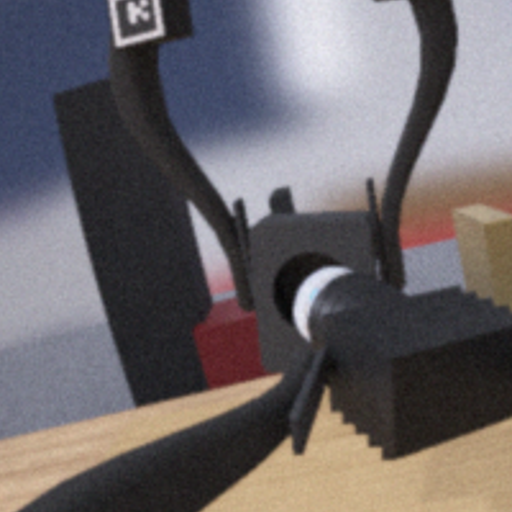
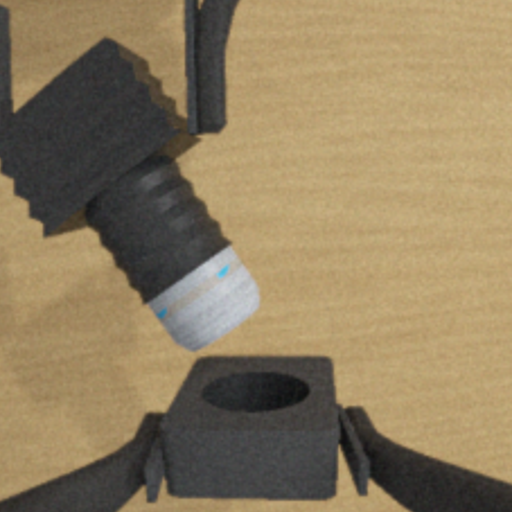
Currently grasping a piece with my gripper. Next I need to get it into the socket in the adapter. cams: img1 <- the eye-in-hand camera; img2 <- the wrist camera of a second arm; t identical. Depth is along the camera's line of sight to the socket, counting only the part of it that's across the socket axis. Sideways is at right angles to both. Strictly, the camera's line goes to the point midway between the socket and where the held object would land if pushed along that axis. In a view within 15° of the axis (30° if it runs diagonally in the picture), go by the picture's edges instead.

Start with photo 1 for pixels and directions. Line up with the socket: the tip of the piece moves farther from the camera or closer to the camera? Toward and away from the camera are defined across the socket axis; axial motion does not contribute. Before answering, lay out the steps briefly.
Photo 1: tip at [326, 303], socket at [313, 293]
Photo 2: tip at [225, 327], socket at [256, 390]
Let g be the gap along the axis, d the offset away from photo 1's camera, and s the offset to the right in photo 1
s ≈ 4.7 mm
In photo 1 it looks 0.7 mm out along the axis: 0.32 g + 0.95 d - 0.03 s = 0.7
In photo 2 it looks 14.1 mm out along the axis: 0.93 g + 0.3 d + 0.21 s = 14.1
Solving: g = 15.5 mm, d = -4.3 mm
Final answer: farther
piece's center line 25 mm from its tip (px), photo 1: [369, 329]
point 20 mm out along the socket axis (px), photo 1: [302, 314]
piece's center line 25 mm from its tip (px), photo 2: [160, 234]
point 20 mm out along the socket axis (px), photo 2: [253, 306]
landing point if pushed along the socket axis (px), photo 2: [228, 392]
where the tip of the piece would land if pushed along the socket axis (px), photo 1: [333, 287]
